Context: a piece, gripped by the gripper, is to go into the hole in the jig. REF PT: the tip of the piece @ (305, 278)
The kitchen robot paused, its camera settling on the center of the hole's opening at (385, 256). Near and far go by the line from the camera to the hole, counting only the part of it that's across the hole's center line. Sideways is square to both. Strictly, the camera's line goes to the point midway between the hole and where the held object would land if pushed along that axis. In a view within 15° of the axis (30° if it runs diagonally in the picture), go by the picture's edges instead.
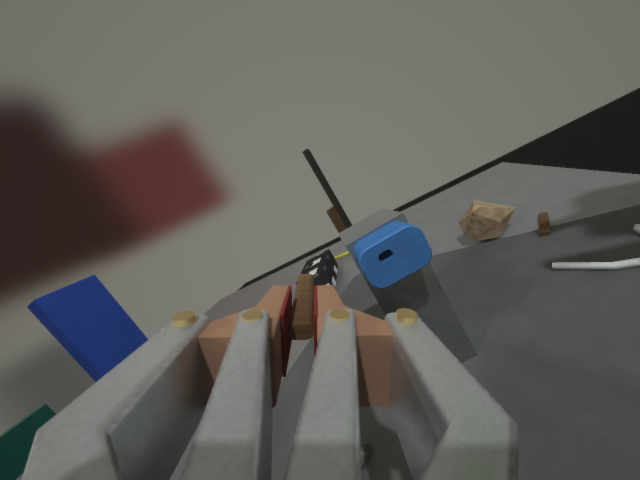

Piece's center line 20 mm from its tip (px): (304, 297)
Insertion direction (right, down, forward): [-0.01, -0.19, 0.98]
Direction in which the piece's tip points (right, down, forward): [-0.03, -0.18, 0.98]
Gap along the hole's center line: 8.5 mm
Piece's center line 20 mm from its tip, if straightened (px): (303, 297)
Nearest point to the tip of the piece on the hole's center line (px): (391, 260)

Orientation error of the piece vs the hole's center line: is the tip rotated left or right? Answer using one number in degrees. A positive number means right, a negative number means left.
-1

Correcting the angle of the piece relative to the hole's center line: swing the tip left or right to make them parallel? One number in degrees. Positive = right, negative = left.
1

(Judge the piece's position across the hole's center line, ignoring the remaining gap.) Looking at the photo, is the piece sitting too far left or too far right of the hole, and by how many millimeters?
Too far left, 39.4 mm

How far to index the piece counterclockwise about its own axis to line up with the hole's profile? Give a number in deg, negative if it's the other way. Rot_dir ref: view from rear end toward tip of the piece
31

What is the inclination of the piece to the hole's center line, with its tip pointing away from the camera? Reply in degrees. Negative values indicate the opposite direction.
0
